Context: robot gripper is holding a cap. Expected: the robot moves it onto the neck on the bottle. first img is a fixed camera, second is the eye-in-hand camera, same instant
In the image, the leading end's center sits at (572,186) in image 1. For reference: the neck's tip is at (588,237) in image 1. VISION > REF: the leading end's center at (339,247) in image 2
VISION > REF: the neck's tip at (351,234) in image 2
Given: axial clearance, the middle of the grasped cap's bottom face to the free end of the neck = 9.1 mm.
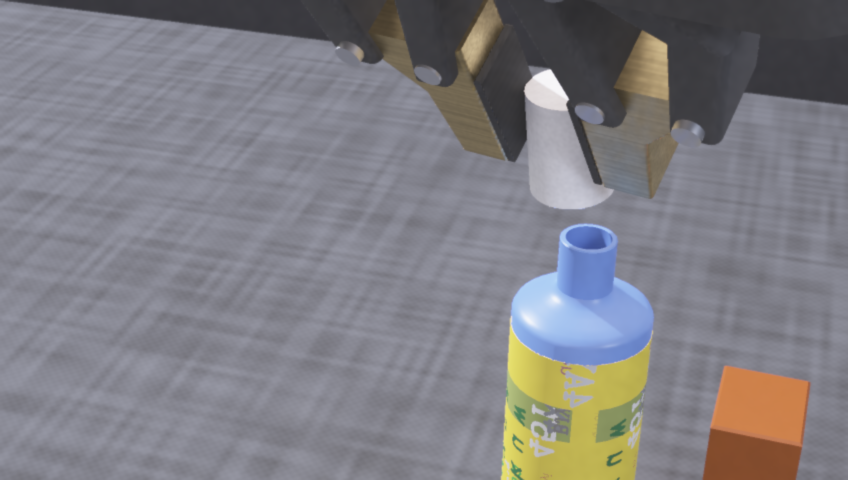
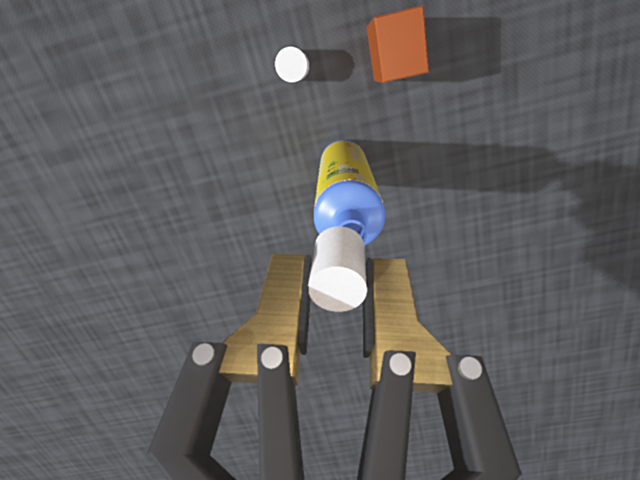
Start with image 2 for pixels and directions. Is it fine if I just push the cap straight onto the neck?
Not yet. Swing the cap's back end 3° right and 7° toward the camera, pivoting on its leading end. Shift the cap 3.9 mm right. Then push it straight on.
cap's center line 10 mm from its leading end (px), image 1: (570,137)
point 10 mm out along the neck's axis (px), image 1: (593,187)
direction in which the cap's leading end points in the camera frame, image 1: [0.09, 0.81, 0.57]
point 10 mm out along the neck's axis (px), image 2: (353,248)
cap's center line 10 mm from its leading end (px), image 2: (338,267)
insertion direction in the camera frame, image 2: [0.02, -0.43, 0.90]
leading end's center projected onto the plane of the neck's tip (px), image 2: (339,234)
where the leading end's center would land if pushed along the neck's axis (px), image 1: (568,232)
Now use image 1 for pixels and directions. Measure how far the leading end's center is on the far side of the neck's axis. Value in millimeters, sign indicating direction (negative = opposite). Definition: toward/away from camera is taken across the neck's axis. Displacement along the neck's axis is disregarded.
1.4
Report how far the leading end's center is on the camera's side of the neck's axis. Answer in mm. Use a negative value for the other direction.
-1.4
